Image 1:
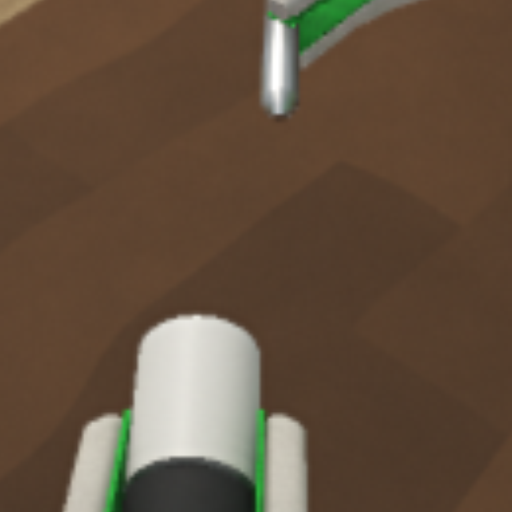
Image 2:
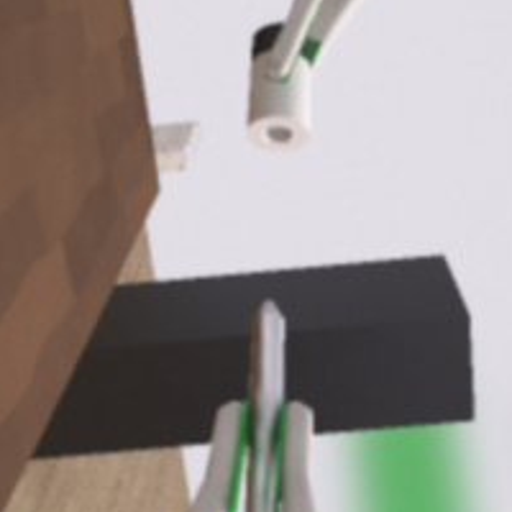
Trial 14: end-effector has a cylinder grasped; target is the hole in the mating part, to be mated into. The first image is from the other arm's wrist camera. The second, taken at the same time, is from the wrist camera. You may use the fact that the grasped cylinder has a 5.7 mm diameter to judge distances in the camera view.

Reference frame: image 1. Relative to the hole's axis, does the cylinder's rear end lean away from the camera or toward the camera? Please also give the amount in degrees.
toward, 1°
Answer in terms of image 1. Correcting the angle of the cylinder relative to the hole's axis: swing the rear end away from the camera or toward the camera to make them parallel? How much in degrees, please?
away, 1°
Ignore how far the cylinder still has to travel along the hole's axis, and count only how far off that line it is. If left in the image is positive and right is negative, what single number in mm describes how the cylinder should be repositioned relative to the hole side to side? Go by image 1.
+9.4 mm
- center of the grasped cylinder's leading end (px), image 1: (279, 117)
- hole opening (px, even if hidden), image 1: (199, 357)
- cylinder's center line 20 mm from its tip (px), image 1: (281, 36)
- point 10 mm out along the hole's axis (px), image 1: (203, 293)
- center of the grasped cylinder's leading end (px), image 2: (268, 302)
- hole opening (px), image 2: (278, 135)
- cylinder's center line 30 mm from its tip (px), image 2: (263, 473)
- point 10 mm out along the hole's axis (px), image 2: (276, 173)
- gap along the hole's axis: 44.1 mm
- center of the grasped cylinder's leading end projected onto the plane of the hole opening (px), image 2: (275, 110)
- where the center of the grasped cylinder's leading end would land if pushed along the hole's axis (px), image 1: (280, 357)
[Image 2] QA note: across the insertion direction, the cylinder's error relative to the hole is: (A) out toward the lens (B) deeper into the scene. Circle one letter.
A
